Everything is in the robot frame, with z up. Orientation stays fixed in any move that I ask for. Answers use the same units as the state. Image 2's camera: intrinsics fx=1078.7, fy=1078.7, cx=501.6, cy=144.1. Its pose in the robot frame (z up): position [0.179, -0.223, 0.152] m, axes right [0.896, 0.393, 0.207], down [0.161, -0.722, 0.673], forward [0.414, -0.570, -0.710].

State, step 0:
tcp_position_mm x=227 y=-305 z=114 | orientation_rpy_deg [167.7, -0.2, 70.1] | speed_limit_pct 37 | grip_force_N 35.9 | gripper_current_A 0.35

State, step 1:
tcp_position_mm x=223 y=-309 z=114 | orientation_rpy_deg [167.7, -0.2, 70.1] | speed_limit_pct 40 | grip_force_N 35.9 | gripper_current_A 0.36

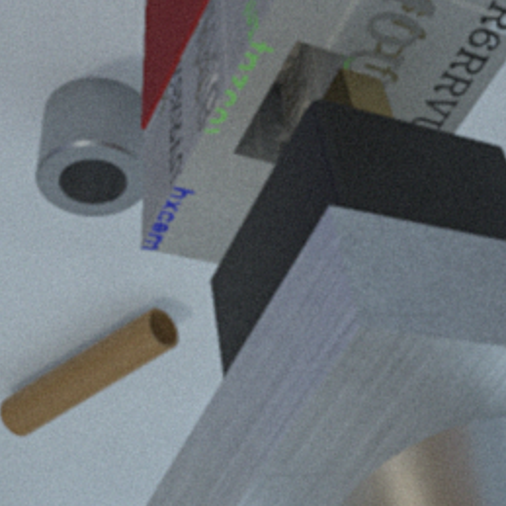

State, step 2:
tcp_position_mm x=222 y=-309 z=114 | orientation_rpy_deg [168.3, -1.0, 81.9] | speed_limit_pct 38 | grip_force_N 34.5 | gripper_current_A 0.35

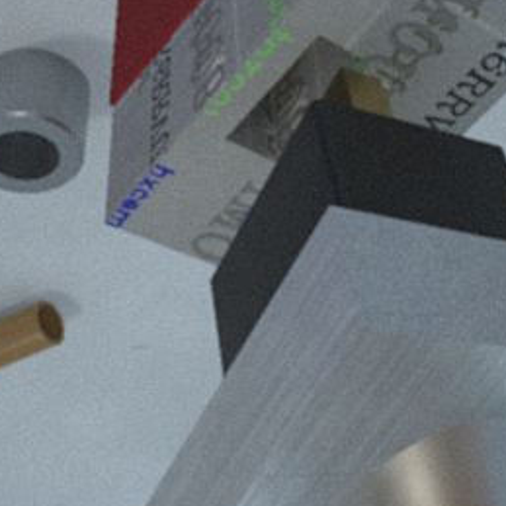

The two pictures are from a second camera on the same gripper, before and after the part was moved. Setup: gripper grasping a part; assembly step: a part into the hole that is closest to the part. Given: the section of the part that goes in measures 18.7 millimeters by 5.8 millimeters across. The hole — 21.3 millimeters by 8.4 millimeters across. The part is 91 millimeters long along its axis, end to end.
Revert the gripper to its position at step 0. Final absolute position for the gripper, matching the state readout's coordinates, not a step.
x=227 y=-305 z=114
